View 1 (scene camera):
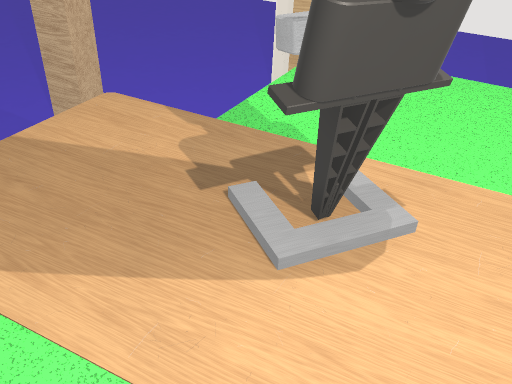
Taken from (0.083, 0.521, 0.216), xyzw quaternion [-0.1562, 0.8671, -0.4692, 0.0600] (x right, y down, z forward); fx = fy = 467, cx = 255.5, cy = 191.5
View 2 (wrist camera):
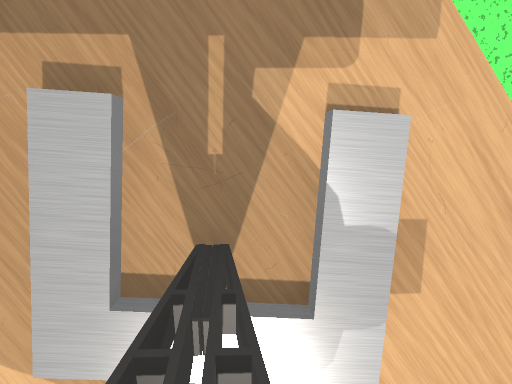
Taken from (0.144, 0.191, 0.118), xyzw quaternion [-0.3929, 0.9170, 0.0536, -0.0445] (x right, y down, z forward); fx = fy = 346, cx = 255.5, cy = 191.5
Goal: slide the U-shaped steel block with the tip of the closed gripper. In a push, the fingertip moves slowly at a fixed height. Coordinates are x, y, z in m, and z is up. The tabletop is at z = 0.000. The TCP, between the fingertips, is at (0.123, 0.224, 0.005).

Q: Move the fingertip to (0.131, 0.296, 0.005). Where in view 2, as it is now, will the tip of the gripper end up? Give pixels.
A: (49, 381)

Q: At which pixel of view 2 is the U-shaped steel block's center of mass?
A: (216, 271)

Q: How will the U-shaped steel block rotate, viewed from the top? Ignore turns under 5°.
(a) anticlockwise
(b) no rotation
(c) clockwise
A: a

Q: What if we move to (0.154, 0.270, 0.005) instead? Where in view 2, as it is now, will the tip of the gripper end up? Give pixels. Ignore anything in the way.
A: (51, 287)

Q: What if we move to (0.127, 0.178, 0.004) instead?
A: (305, 156)

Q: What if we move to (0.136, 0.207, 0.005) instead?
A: (220, 196)
